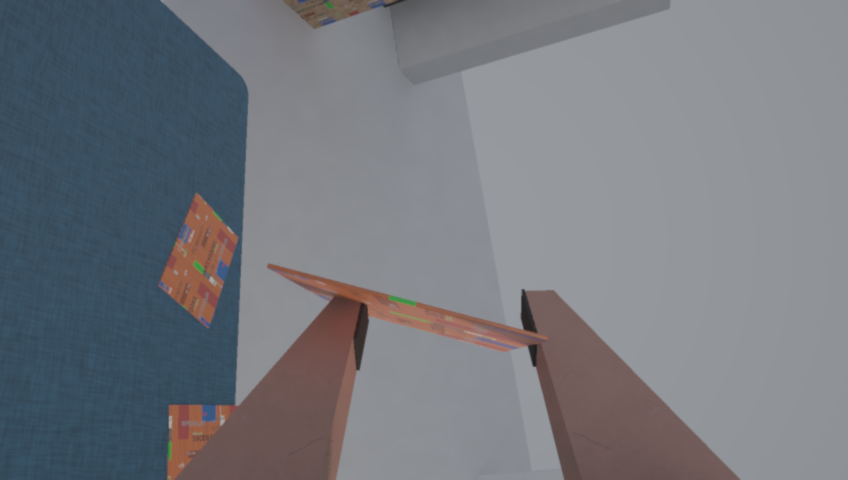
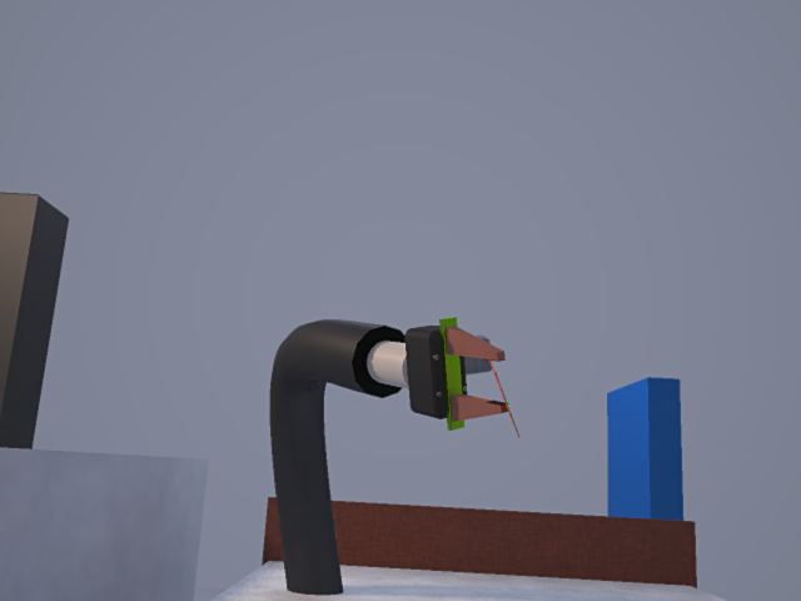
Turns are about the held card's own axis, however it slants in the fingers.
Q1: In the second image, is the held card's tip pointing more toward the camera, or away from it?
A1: toward

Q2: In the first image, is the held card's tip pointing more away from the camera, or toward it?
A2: away

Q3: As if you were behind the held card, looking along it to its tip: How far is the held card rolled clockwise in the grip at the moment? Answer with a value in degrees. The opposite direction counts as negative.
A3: +16

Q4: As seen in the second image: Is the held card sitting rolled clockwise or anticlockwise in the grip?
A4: anticlockwise
